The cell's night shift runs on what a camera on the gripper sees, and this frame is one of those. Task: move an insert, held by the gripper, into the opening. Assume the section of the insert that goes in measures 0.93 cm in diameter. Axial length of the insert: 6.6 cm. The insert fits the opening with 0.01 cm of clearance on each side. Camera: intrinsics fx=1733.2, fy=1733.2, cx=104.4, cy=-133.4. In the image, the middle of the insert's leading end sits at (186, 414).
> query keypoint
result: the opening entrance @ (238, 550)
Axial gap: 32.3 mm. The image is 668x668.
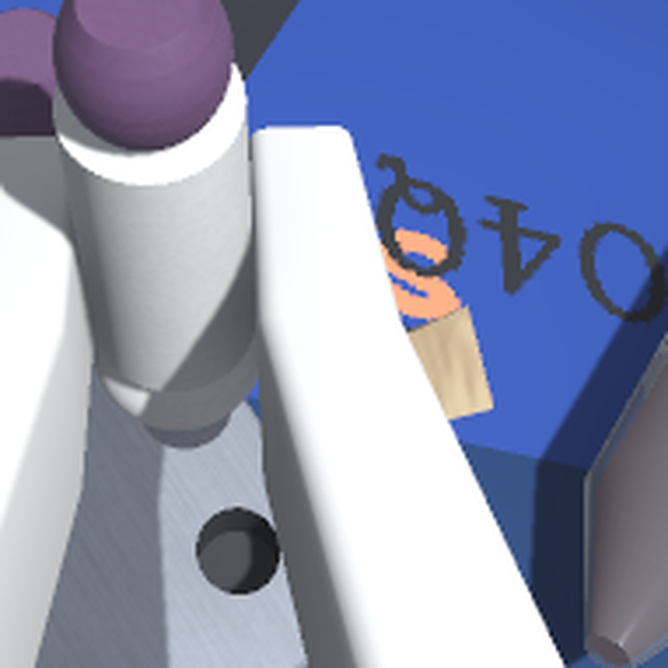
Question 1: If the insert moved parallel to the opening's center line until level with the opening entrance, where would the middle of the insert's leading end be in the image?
(191, 513)
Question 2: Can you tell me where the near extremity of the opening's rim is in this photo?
(239, 595)
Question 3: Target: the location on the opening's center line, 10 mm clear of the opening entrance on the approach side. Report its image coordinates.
(238, 524)
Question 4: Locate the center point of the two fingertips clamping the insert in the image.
(170, 220)
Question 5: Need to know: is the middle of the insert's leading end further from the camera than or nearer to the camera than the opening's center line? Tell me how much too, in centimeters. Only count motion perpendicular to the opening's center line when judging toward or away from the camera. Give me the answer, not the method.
0.4 cm further
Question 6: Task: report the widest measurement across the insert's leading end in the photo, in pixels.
70
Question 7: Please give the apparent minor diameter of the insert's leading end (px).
66
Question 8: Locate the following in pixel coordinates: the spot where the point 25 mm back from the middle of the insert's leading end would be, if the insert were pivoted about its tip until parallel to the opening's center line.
(181, 314)
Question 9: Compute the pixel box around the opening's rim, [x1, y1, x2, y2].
[196, 507, 280, 594]
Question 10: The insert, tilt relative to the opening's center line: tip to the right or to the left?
Right
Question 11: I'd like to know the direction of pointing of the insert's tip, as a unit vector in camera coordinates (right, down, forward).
[0.09, 0.68, 0.73]
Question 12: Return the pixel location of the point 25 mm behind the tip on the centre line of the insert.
(171, 288)
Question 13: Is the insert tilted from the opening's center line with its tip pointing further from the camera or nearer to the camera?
Nearer
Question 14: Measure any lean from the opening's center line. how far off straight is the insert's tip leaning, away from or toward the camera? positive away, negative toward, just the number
-6°
